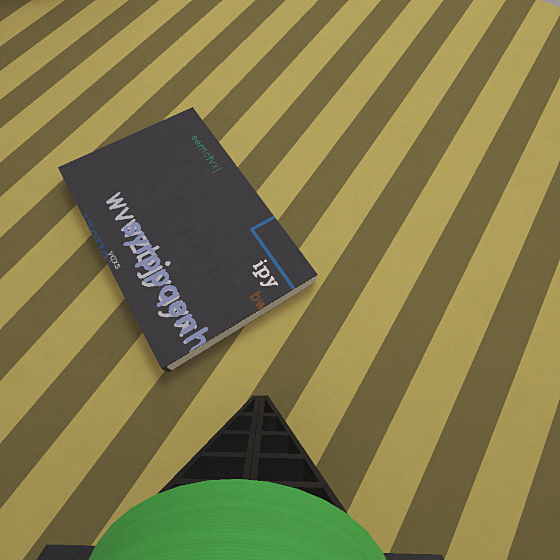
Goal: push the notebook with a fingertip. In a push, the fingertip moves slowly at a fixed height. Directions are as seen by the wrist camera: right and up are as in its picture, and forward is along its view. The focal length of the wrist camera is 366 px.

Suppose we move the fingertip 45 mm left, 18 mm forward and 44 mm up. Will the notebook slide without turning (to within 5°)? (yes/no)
no

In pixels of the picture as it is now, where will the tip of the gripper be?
(171, 301)
